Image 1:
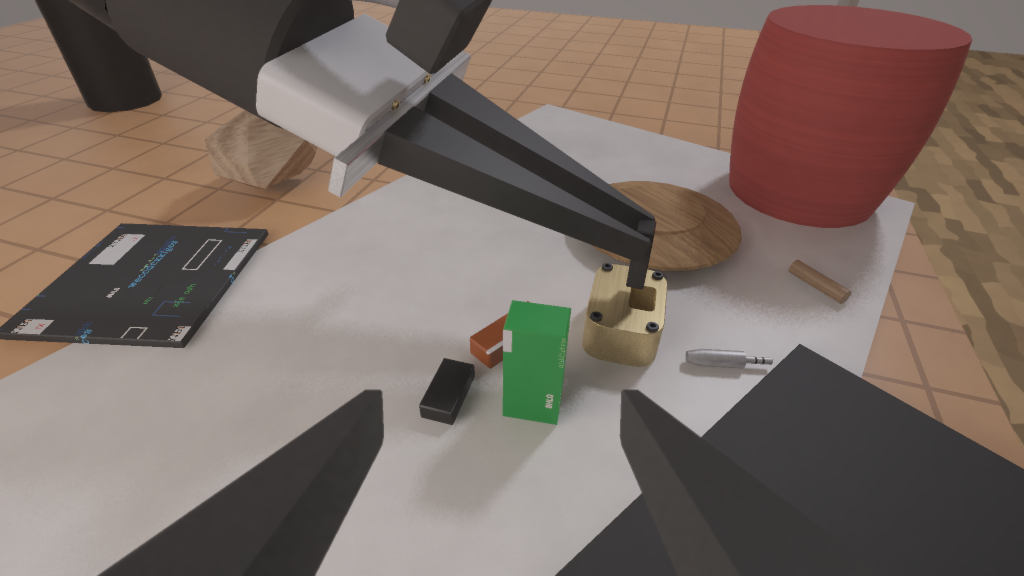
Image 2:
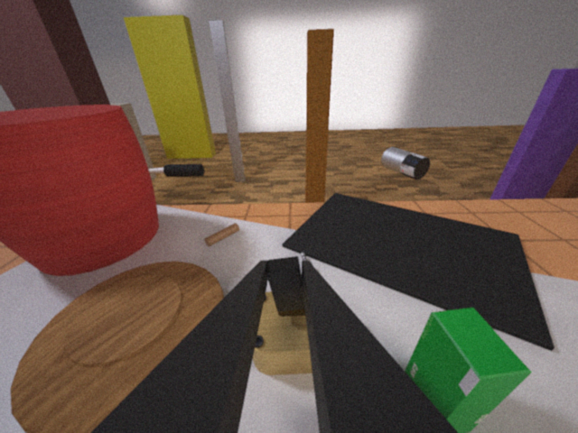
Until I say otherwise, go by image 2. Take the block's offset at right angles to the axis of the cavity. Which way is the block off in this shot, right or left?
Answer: It's off to the left.
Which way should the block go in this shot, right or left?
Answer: It should go right.
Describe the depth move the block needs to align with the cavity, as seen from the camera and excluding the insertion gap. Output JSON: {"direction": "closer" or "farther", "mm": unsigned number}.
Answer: {"direction": "farther", "mm": 4.9}
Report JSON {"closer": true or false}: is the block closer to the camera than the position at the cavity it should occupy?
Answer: {"closer": true}
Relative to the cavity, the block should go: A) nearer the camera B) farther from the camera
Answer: B
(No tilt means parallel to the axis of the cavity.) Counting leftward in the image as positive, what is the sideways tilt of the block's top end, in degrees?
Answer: 7°
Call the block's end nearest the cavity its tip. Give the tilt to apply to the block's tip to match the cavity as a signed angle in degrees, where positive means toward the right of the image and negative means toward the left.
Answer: -7°
